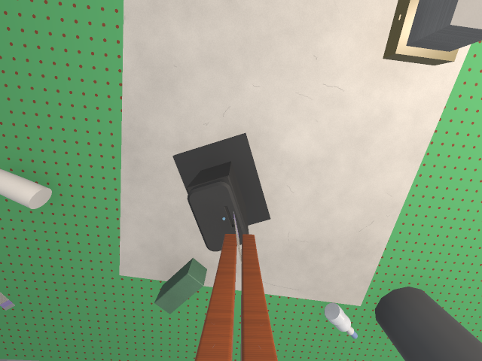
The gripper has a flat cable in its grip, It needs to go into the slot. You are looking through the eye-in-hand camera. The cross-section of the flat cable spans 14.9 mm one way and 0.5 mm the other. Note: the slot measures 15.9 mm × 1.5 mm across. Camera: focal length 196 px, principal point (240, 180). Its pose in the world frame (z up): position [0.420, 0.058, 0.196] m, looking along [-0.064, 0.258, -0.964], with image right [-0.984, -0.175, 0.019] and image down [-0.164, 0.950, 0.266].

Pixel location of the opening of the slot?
(229, 217)
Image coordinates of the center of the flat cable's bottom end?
(235, 221)
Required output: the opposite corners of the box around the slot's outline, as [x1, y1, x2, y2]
[224, 206, 233, 227]
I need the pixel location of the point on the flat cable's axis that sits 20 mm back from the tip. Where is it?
(237, 237)
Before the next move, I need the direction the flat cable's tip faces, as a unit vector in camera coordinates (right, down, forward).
[-0.08, -0.24, 0.97]
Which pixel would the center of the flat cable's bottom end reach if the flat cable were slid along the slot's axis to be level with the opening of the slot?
(235, 220)
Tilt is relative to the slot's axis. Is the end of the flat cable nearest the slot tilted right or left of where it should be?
left
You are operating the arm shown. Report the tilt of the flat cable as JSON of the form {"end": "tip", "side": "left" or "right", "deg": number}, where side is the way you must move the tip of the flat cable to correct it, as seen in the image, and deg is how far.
{"end": "tip", "side": "right", "deg": 4}
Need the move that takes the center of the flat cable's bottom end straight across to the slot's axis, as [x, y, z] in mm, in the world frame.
[4.6, -2.1, 0.0]
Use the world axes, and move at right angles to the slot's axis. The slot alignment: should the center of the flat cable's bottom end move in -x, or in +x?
+x
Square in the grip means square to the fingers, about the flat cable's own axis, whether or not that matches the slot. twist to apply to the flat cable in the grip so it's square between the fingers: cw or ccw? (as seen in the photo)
cw
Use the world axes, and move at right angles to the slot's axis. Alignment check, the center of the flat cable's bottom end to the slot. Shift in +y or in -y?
-y
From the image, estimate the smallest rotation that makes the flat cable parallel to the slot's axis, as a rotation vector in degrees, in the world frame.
[-2, 3, 0]
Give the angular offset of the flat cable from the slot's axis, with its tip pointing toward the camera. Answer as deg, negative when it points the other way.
-1
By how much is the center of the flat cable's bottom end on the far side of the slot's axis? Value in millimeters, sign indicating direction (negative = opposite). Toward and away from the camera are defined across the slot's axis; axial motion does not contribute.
2.7
